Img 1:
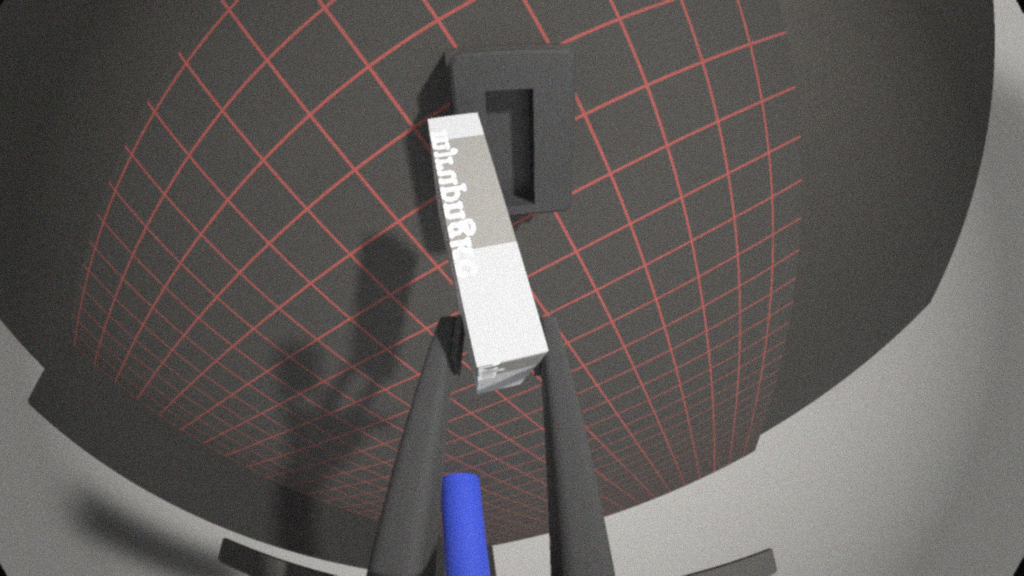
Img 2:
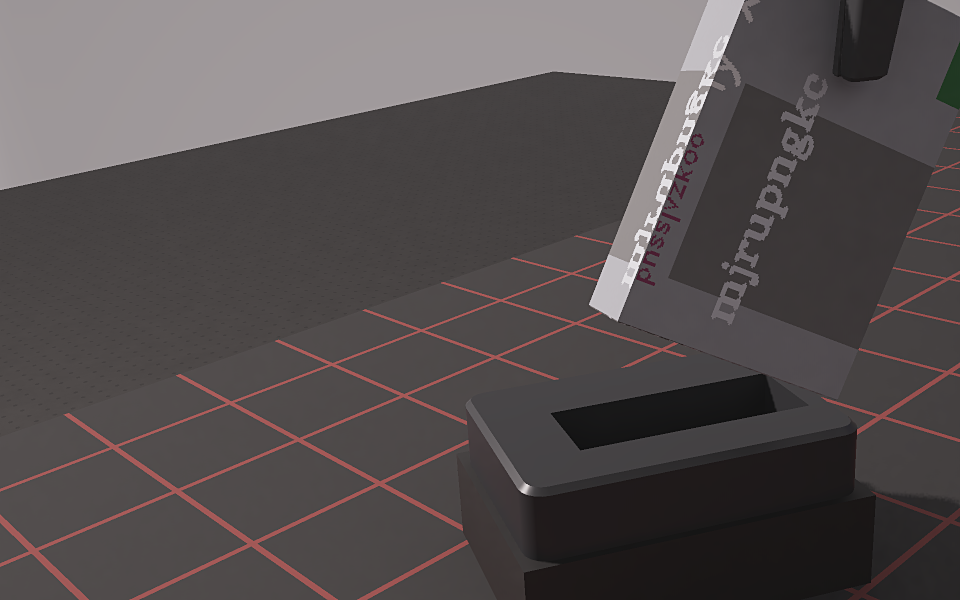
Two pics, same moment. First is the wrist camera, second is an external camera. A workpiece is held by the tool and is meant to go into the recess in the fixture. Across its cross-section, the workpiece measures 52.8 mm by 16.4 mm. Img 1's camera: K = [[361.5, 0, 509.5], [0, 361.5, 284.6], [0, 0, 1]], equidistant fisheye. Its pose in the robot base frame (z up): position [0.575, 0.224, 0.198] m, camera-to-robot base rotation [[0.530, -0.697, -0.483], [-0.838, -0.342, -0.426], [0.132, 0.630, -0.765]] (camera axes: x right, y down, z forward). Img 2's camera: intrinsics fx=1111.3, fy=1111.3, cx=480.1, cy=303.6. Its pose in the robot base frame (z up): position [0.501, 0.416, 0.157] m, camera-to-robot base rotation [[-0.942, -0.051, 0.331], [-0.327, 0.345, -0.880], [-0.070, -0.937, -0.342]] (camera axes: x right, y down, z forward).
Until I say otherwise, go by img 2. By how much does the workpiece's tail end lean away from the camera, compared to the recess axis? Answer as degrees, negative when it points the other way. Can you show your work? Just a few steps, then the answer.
If it were straight, the workpiece would be seen about 67° from end-on
It's seen about 87° from end-on
Its tail end leans 87 - 67 = 20° away from the camera, so its tip points toward the camera
Answer: 20
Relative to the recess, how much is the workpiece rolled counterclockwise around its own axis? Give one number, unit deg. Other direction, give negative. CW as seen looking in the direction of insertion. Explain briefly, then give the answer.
Across its tip, its midline runs from [602, 313] to [815, 390]
Matched to the recess, that would run from [604, 314] to [813, 389]
So it's rolled about 2° clockwise
Answer: -2
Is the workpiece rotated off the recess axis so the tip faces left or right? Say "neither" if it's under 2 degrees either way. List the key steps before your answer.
Tip at [712, 353]
50 mm back along its center line: [805, 125]
If it were straight, that would be at [713, 113]
The difference has a component of 96.5 px right
At about 5.21 px/mm, that's 96.5 / 5.21 = 18.5 mm
Its tail end leans asin(18.5 / 50) = 22° that way, so its tip points left
Answer: left
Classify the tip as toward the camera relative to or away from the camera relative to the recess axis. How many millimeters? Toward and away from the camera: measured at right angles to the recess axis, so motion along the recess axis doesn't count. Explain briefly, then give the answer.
Img 2: tip at [712, 353], recess at [678, 409]
Img 1: tip at [454, 167], recess at [511, 150]
Let g be the gap along the axis, d the offset away from img 2's camera, and s the offset to the right in img 2
s ≈ 7.5 mm
In img 2 it looks 11.6 mm out along the axis: 0.9 g + 0.43 d - 0.01 s = 11.6
In img 1 it looks -22.5 mm across the axis (right is positive): 0.7 d - 0.72 s = -22.5
Solving: g = 24.6 mm, d = -24.4 mm
Answer: toward, 24.4 mm
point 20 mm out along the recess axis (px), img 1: [518, 166]
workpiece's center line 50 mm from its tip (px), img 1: [481, 284]
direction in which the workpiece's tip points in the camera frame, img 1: [-0.24, -0.90, 0.37]
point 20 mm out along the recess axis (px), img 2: [677, 330]
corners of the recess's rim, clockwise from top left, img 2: [550, 413], [765, 372], [809, 405], [580, 450]
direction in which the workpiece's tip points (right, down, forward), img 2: [-0.36, 0.93, 0.09]
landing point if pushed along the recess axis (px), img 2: [712, 459]
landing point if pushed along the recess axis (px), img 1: [454, 148]
